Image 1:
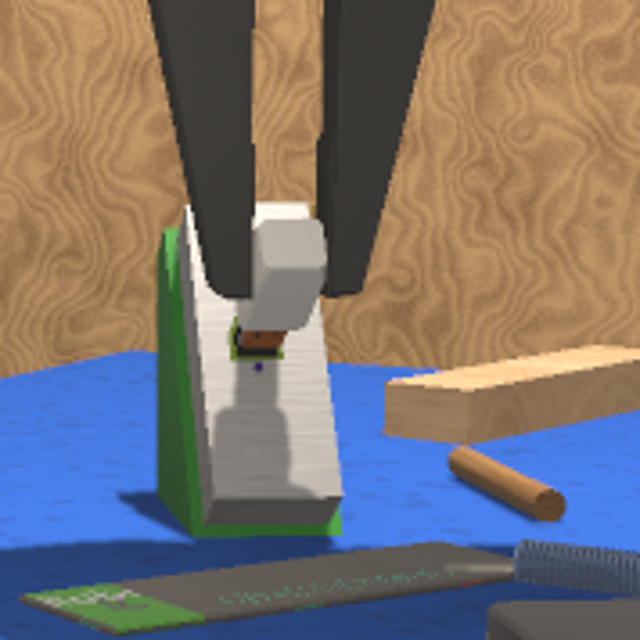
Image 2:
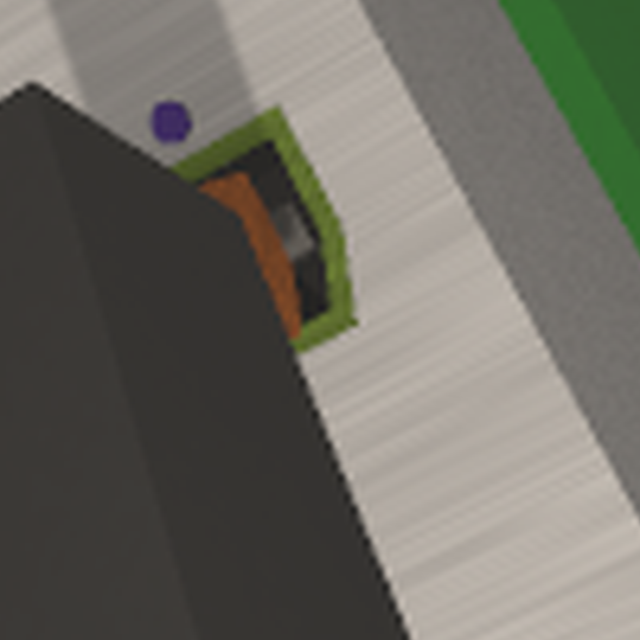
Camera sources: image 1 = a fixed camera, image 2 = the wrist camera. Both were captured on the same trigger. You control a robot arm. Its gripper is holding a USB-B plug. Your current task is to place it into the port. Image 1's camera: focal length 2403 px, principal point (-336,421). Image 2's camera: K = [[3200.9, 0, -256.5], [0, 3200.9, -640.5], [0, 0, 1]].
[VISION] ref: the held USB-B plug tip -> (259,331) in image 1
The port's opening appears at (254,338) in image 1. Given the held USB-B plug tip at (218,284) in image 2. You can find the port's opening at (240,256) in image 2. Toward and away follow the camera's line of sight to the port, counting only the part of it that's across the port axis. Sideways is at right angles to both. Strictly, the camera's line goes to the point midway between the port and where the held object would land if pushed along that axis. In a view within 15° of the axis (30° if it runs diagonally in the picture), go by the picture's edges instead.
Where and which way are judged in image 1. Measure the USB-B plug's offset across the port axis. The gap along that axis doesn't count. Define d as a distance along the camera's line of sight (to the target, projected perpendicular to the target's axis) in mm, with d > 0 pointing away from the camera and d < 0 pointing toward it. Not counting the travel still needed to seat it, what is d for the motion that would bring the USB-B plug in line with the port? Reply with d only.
-1.0

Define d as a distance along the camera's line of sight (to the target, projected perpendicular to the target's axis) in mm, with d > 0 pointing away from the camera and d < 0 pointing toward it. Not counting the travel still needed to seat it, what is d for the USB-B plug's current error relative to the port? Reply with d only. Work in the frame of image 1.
1.0

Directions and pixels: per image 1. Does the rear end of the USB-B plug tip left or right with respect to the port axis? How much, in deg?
0°
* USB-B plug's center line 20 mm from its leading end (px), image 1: (277,285)
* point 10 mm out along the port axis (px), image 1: (263,316)
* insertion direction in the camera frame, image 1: [0.06, 0.42, 0.91]
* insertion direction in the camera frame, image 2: [0.58, 0.07, 0.81]
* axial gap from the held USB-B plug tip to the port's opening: 1.7 mm
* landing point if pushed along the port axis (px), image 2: (235,278)
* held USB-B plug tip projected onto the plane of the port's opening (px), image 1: (258,335)
